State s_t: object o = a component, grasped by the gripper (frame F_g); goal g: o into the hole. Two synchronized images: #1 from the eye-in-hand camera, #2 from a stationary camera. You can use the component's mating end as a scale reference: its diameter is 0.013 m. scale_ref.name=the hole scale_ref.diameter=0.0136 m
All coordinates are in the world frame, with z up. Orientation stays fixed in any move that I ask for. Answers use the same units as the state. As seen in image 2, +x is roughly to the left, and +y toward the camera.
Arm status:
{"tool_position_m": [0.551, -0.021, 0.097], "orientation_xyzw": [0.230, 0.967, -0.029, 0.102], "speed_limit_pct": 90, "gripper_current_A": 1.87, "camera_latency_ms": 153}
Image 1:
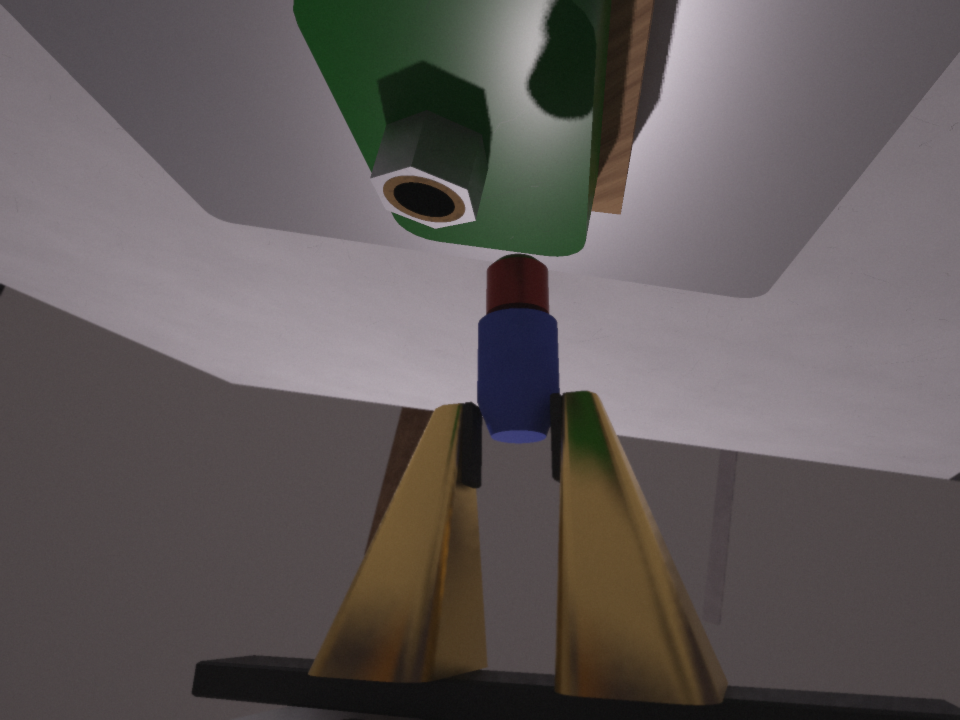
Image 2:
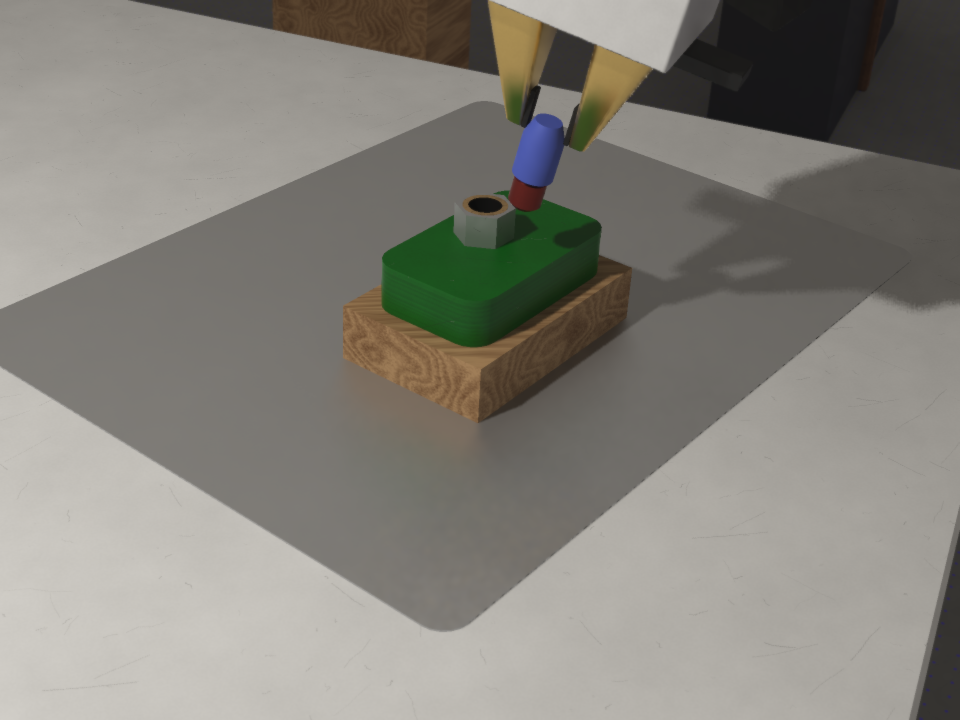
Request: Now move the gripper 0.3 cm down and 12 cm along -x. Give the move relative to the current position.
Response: [-0.120, 0.000, -0.003]
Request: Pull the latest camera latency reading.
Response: 153 ms
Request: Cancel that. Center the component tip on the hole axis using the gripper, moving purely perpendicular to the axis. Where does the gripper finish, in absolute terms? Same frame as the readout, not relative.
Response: [0.564, -0.039, 0.097]
